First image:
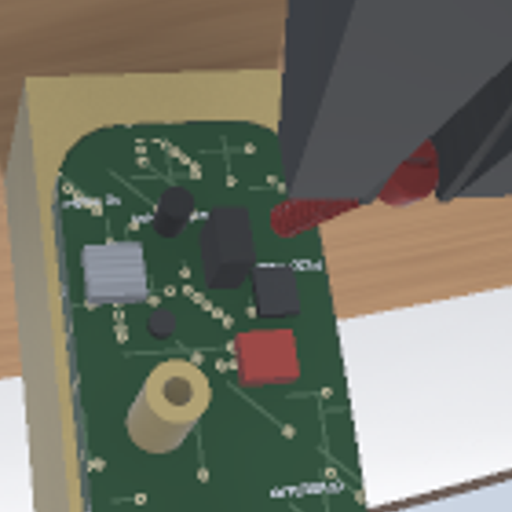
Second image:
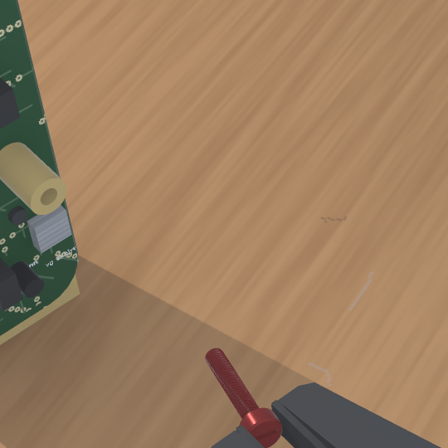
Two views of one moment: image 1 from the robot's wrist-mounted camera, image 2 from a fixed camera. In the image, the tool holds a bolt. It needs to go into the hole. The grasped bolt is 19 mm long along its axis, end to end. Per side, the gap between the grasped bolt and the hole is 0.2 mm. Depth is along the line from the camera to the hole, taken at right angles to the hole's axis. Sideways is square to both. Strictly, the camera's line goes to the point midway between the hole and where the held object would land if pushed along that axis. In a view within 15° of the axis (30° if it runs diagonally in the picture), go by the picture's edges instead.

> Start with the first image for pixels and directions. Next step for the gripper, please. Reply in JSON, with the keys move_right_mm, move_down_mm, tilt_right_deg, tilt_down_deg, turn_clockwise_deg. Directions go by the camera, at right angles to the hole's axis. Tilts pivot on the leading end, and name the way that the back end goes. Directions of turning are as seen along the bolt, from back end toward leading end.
{"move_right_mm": 0.0, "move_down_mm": 0.0, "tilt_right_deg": -16, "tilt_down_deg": -11, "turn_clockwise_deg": 0}
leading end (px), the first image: (283, 221)
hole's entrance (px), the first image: (177, 391)
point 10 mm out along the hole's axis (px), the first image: (196, 361)
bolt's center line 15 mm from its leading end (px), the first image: (385, 174)
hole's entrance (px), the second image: (48, 196)
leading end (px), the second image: (213, 355)
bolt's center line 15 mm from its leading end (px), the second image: (254, 418)
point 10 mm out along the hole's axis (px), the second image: (81, 228)
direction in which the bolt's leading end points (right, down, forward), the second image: [-0.34, -0.51, 0.79]
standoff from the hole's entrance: 45.3 mm
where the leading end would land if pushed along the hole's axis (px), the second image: (49, 196)
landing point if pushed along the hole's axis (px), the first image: (177, 391)
